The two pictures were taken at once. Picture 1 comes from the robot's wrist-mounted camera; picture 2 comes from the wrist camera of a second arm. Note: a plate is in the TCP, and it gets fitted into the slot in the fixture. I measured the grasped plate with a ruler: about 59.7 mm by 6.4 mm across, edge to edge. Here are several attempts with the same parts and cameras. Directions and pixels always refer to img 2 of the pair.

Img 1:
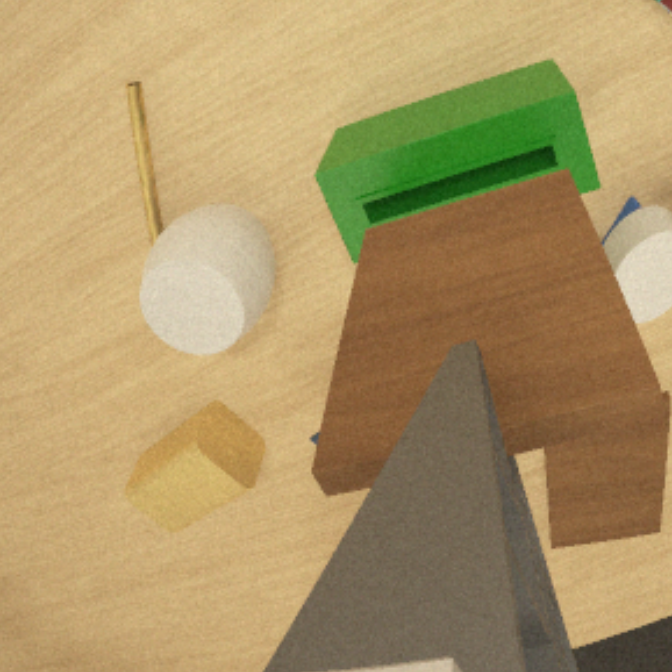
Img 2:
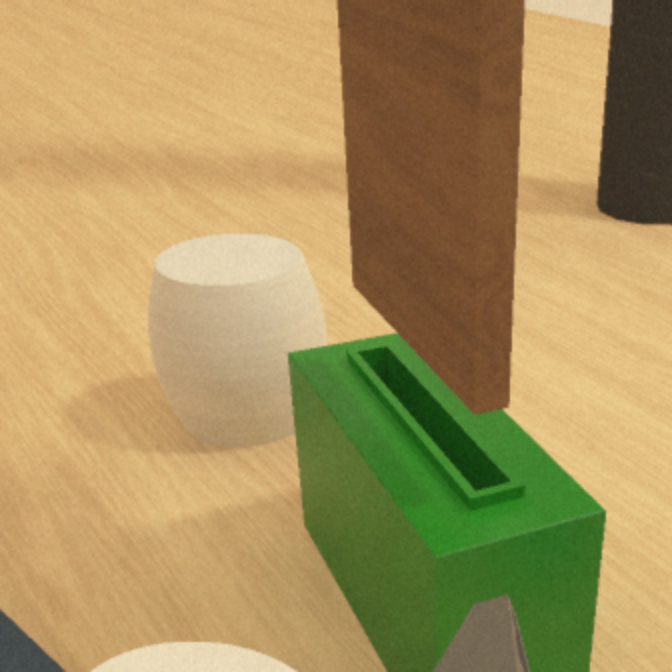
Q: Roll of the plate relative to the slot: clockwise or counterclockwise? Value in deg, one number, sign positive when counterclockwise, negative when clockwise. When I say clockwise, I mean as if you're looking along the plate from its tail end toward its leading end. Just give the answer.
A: 0
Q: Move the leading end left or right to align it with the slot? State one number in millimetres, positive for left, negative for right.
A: -0.5
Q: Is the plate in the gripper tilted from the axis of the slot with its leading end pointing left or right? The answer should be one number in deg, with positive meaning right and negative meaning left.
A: 0
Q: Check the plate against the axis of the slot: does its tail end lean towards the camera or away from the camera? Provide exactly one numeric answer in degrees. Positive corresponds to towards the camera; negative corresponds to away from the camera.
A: 0
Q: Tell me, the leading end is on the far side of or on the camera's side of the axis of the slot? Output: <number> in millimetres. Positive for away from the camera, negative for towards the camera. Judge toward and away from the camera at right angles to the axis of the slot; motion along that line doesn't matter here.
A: -2.5
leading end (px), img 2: [421, 340]
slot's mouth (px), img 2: [425, 409]
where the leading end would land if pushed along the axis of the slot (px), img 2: [423, 415]
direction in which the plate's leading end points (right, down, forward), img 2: [-0.01, 0.84, 0.55]

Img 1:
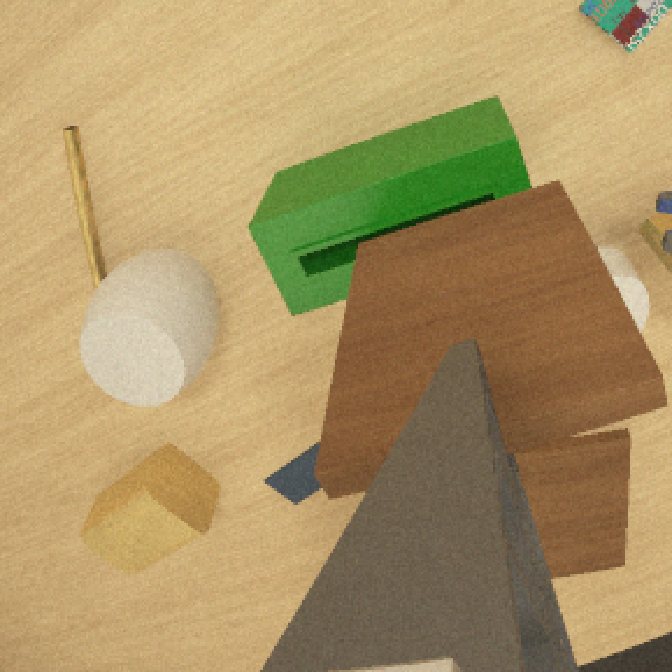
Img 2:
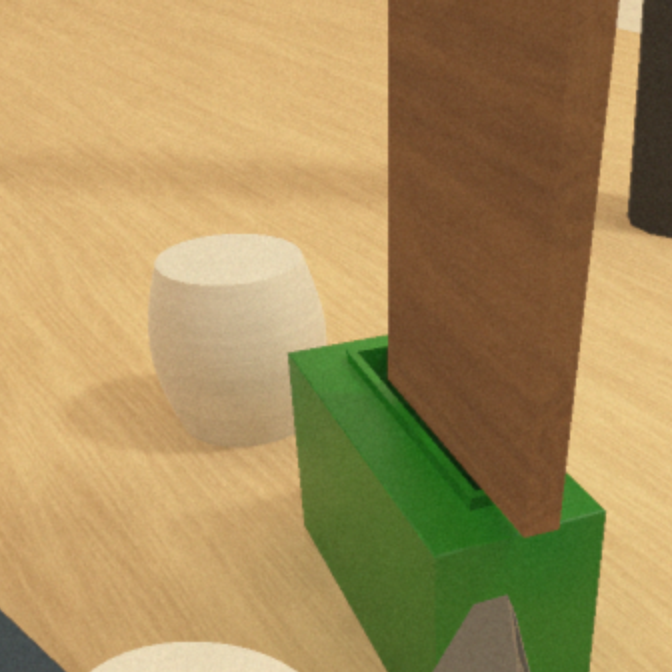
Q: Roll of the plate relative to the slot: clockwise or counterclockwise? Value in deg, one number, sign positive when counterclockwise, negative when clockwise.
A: 0
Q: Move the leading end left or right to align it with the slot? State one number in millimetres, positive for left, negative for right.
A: +7.1
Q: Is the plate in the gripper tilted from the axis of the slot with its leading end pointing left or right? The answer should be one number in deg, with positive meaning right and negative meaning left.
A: -2
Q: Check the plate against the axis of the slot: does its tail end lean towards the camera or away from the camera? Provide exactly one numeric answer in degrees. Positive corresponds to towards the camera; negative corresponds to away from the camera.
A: -1
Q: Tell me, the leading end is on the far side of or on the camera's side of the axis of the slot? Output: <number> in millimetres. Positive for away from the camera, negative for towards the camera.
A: -17.8
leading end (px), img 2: [463, 445]
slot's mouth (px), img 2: [425, 409]
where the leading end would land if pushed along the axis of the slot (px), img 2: [463, 457]
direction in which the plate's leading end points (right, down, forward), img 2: [-0.05, 0.84, 0.53]

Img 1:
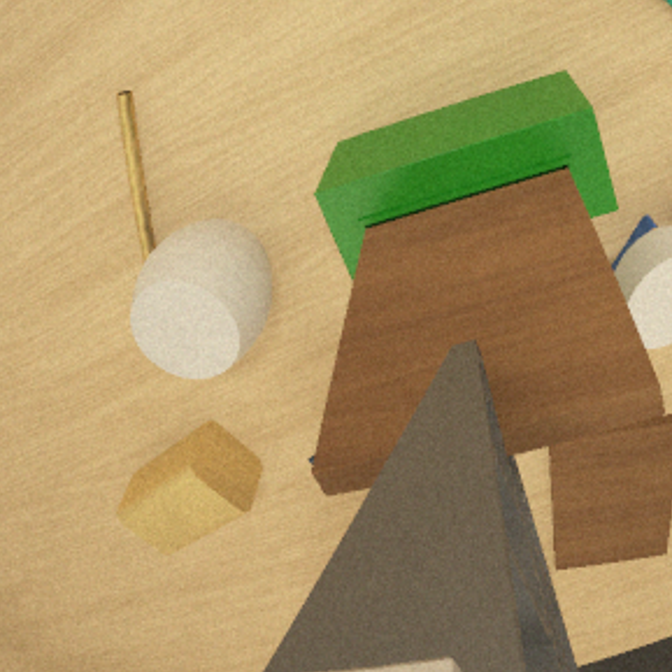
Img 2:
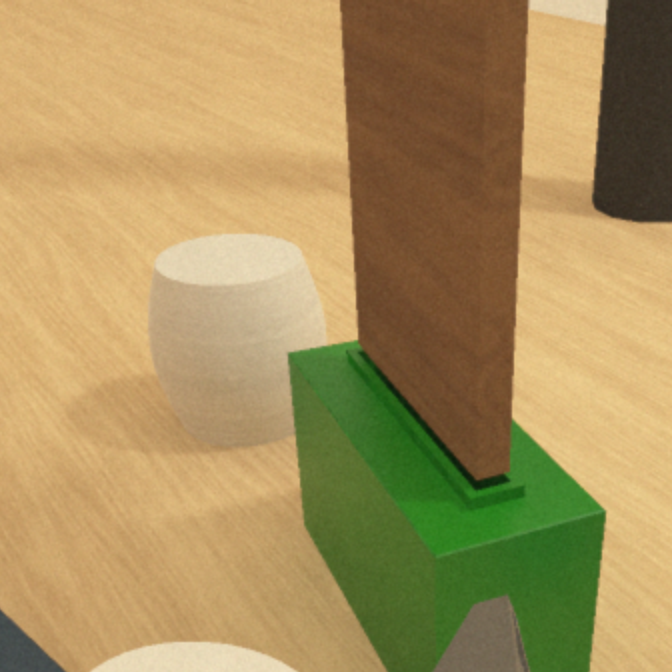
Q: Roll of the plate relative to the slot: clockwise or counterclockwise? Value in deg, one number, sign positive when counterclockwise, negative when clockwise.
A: 0
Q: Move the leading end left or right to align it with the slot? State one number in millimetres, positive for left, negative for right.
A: 0.0
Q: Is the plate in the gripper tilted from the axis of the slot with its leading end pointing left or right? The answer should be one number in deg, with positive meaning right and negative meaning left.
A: 0
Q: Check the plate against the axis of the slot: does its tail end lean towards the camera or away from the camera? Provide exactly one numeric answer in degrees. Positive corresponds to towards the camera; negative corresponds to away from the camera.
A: 0
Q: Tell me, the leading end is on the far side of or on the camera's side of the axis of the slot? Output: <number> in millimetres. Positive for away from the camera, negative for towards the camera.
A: 0.0
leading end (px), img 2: [425, 401]
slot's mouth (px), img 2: [425, 409]
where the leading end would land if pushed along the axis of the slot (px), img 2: [425, 409]
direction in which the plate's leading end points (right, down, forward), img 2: [-0.01, 0.84, 0.55]

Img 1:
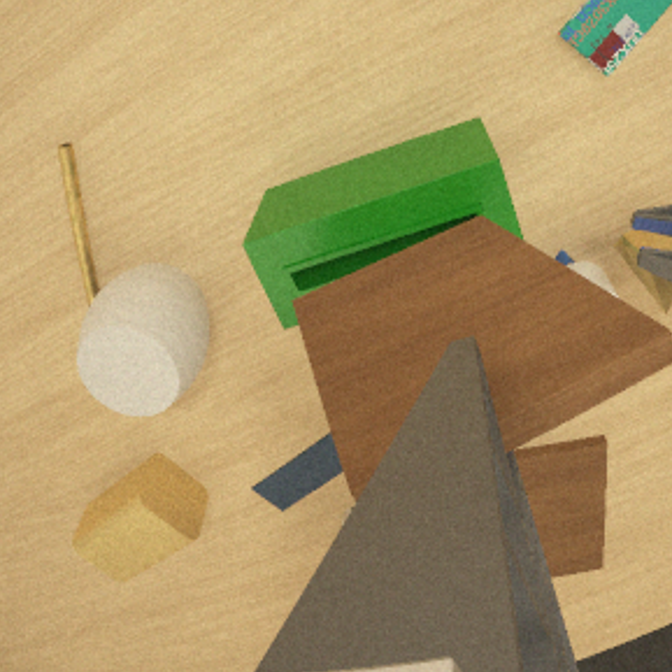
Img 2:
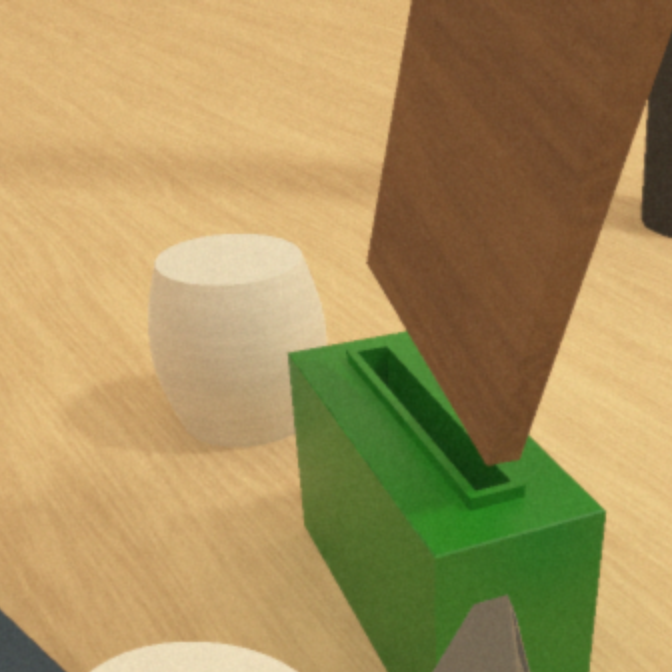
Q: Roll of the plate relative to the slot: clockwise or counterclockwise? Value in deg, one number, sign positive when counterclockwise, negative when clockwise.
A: +1
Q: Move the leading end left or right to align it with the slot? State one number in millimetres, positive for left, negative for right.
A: +2.1
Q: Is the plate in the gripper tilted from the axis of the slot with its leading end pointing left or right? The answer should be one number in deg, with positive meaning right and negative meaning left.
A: -11
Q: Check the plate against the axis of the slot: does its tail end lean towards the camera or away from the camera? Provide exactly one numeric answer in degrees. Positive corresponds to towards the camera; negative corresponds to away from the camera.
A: +12
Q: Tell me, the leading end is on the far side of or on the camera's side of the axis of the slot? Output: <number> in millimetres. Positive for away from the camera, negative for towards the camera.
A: -1.8
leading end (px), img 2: [436, 354]
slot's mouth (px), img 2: [425, 409]
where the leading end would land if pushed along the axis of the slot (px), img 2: [436, 414]
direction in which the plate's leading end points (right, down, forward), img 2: [-0.22, 0.69, 0.69]

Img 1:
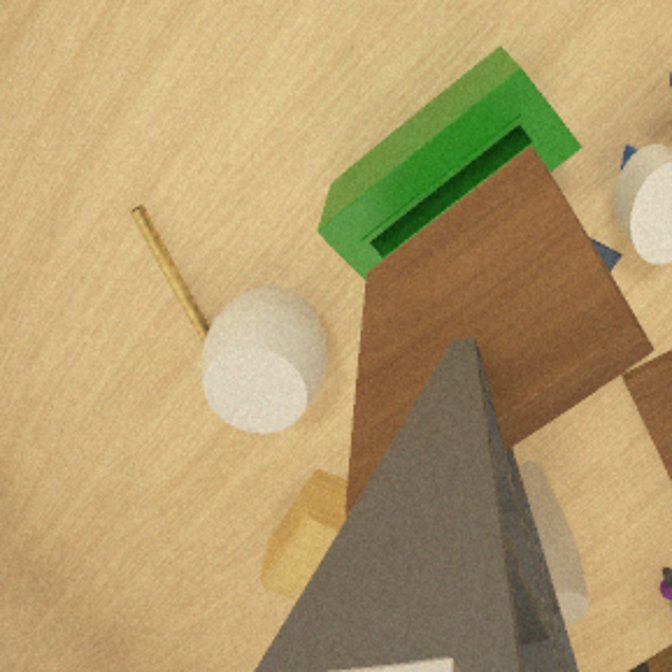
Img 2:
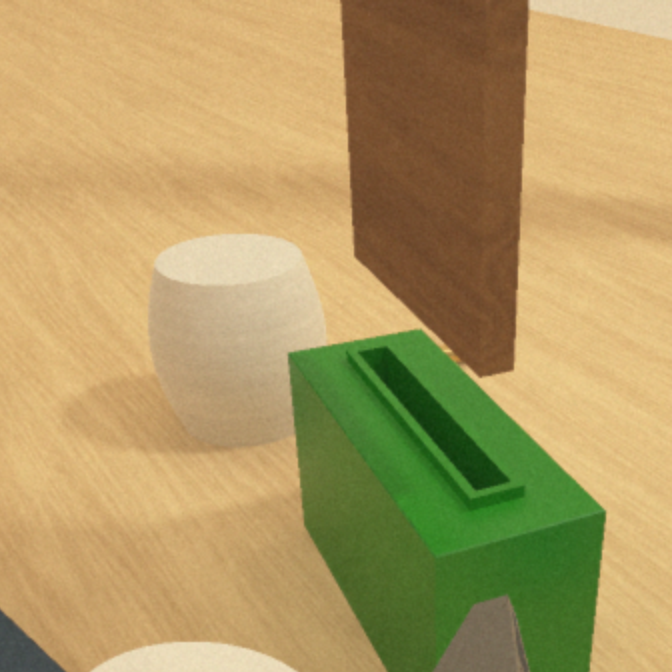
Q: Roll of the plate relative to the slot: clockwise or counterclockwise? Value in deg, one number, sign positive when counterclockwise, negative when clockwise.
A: 0
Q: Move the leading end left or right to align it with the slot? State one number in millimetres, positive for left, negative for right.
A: +0.1
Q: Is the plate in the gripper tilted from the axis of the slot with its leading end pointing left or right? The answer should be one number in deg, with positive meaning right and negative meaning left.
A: 0
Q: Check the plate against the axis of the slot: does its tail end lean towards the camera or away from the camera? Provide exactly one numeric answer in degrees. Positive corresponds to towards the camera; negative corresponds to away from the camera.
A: 0
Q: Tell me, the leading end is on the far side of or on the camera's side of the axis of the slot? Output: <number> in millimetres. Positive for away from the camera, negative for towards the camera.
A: +0.1
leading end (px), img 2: [424, 307]
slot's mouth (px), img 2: [425, 409]
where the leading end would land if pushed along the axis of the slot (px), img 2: [426, 409]
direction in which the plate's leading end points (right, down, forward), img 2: [-0.01, 0.84, 0.55]

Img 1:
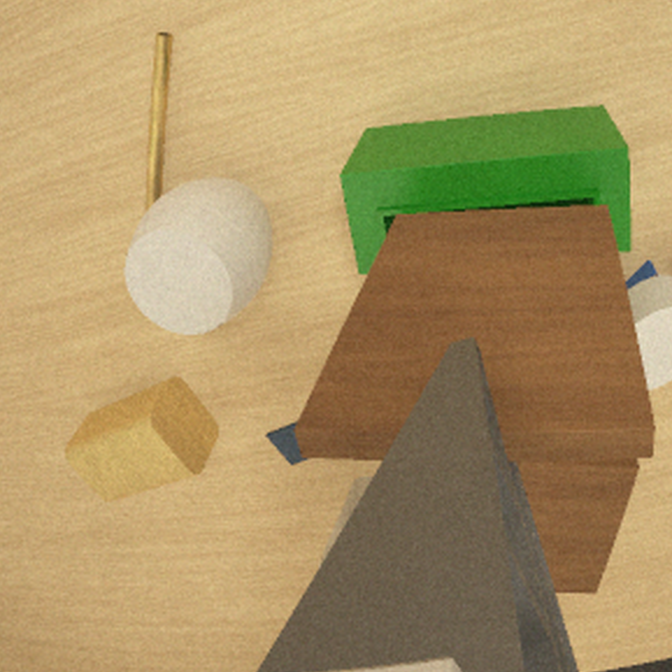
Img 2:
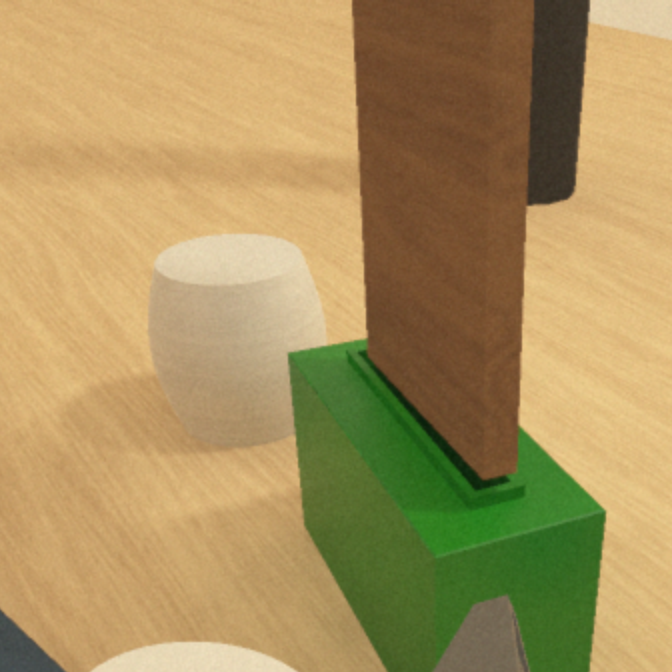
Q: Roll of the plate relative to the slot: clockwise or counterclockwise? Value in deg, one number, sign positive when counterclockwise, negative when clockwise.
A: -1
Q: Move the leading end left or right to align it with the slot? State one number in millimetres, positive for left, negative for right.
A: +1.5
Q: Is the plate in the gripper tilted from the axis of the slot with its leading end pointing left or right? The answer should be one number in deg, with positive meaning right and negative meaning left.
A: 0
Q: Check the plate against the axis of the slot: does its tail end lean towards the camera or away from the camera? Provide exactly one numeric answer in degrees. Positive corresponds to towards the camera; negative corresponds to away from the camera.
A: -4
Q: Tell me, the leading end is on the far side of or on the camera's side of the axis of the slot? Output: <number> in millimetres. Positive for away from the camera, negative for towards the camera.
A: -3.4
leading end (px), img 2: [433, 408]
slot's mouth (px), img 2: [425, 409]
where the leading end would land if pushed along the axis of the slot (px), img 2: [433, 418]
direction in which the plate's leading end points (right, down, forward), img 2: [-0.01, 0.87, 0.49]
